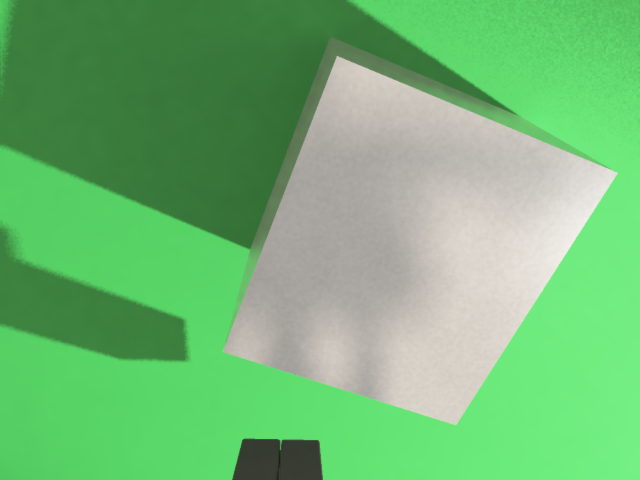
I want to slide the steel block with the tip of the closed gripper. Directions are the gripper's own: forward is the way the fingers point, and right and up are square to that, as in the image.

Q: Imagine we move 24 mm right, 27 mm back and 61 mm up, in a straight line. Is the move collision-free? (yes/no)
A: no
